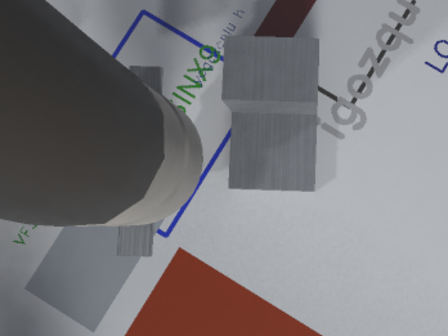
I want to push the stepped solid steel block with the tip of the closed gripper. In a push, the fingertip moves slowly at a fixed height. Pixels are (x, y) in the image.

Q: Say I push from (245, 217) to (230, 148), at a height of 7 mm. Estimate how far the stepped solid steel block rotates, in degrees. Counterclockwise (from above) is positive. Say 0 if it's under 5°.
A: -18
